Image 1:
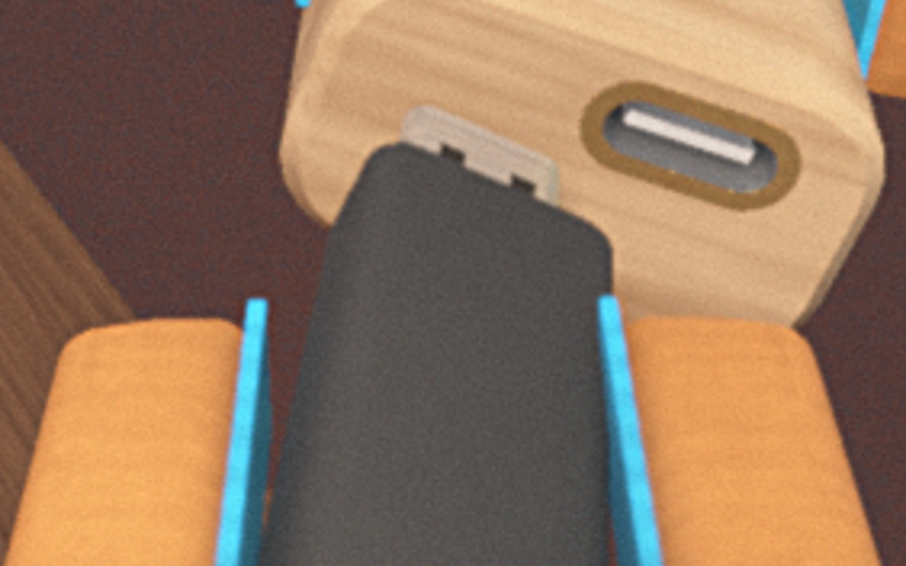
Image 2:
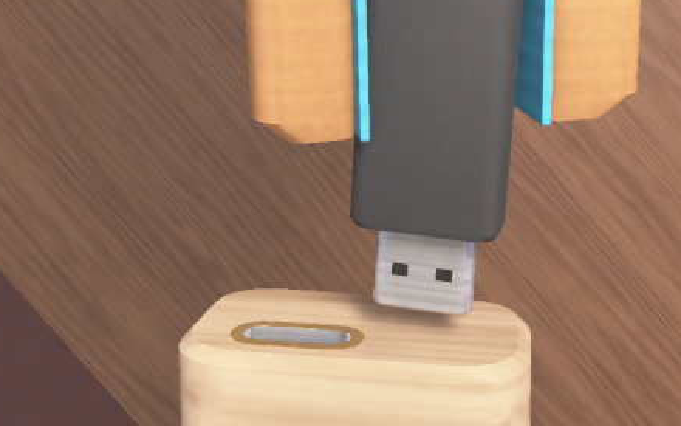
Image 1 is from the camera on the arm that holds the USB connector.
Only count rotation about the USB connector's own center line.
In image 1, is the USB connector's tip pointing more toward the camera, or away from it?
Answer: Away
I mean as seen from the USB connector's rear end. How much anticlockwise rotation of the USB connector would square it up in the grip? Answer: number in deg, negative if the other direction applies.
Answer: 25
